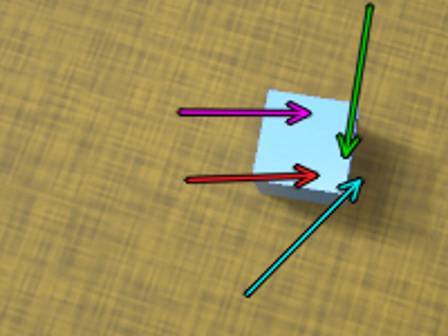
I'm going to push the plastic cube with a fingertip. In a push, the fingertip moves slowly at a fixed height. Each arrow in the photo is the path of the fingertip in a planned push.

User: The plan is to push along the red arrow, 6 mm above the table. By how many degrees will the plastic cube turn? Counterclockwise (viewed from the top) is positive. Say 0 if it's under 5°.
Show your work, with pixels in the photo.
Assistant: The push goes from (188, 179) to (314, 175).
In the photo, it goes mostly right.
The center of mass is at (307, 150). Projected to the push's height, it's at (308, 154).
The push's line passes below the center of mass.
Pushing right, below the center of mass, turns it counterclockwise.
Answer: 42
